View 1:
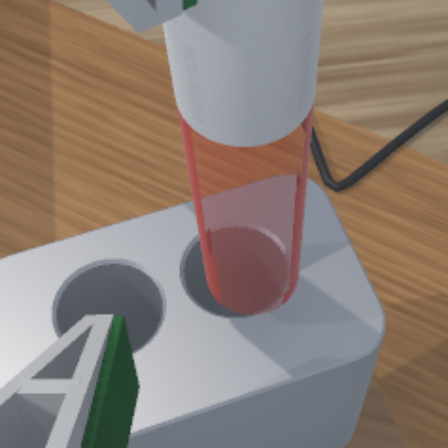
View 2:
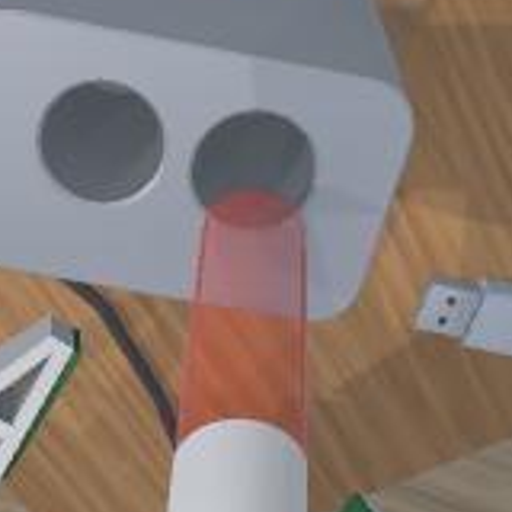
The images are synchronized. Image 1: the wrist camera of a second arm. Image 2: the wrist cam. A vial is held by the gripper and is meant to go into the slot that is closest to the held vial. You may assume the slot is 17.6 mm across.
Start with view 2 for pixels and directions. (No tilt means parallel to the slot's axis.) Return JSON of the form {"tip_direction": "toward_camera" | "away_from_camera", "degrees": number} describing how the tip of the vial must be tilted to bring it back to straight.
{"tip_direction": "away_from_camera", "degrees": 4}
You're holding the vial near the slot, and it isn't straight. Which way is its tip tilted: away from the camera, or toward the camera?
toward
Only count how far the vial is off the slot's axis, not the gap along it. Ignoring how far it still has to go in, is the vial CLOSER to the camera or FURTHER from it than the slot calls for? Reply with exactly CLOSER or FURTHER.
FURTHER
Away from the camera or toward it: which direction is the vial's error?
Away from the camera.
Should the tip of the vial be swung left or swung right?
It should be swung left.
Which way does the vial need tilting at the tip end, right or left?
Left
